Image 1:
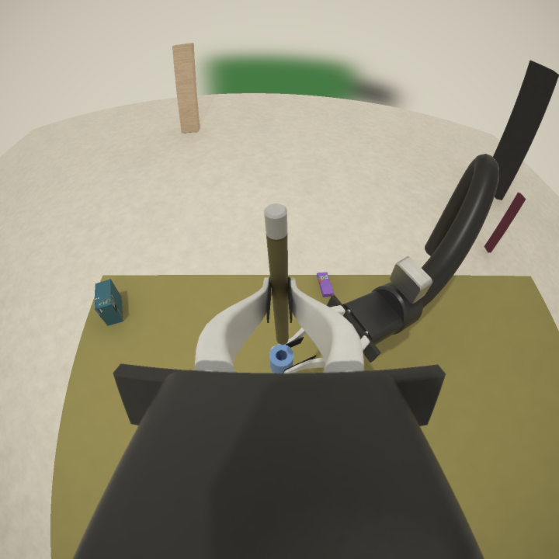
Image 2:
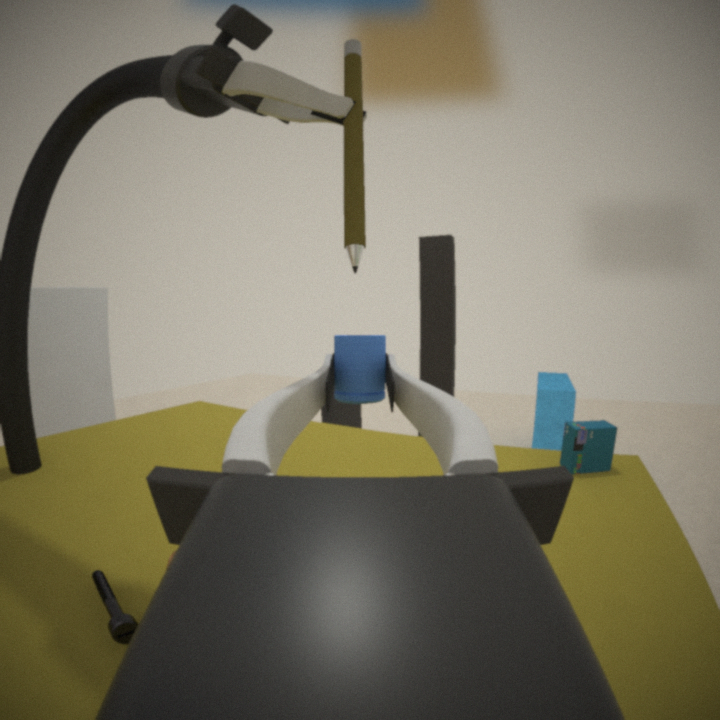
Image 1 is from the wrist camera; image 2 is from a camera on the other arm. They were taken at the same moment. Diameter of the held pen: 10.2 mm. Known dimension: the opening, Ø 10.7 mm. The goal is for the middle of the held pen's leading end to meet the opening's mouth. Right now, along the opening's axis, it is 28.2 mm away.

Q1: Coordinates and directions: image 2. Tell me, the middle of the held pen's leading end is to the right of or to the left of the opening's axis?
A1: Left

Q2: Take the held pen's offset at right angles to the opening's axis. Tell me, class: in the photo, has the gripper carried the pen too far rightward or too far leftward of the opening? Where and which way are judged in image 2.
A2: It has carried it too far leftward.

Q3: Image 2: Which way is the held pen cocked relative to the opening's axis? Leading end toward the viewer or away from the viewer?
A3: Toward

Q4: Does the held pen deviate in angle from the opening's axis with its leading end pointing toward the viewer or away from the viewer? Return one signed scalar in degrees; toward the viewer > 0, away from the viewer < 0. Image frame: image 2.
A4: 3

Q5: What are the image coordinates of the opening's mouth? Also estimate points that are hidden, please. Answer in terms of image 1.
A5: (281, 355)

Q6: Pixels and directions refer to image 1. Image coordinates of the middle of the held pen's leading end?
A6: (282, 344)

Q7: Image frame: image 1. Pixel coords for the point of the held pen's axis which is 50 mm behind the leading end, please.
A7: (281, 317)

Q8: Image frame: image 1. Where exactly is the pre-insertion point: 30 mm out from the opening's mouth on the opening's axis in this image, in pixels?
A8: (281, 341)

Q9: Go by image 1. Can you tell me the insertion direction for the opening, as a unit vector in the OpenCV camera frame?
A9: [0.00, 0.61, 0.79]

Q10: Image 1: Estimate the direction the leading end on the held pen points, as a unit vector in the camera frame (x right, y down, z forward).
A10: [0.03, 0.58, 0.81]

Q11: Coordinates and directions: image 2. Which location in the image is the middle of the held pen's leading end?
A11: (355, 273)

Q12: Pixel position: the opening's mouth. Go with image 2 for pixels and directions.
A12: (360, 335)

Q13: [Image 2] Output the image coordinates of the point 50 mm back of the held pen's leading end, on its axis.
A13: (354, 176)

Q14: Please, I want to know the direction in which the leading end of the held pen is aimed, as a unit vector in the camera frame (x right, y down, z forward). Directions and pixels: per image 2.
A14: [0.01, 1.00, 0.01]

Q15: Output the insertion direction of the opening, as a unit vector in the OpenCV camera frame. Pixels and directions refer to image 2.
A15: [0.00, 1.00, 0.06]

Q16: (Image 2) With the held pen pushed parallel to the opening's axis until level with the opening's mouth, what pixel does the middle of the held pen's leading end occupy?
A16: (355, 335)

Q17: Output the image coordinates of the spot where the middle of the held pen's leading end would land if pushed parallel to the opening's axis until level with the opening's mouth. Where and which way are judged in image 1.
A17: (282, 357)

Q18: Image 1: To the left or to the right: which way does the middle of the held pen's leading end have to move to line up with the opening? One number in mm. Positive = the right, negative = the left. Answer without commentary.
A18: -0.9

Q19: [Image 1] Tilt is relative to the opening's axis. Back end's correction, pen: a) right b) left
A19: a

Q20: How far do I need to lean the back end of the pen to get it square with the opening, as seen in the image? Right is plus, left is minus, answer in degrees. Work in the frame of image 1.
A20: 2°
